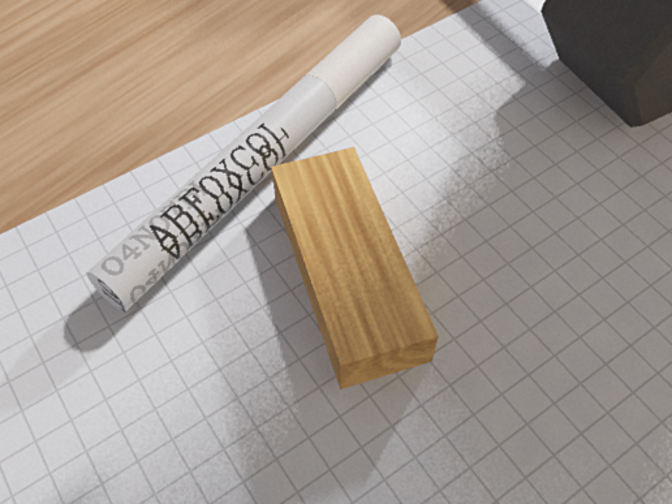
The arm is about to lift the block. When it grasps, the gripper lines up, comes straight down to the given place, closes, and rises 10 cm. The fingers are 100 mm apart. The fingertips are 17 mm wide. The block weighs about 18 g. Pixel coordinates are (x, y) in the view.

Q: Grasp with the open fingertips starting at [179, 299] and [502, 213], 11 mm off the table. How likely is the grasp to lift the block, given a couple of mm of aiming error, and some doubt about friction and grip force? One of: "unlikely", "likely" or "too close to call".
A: likely
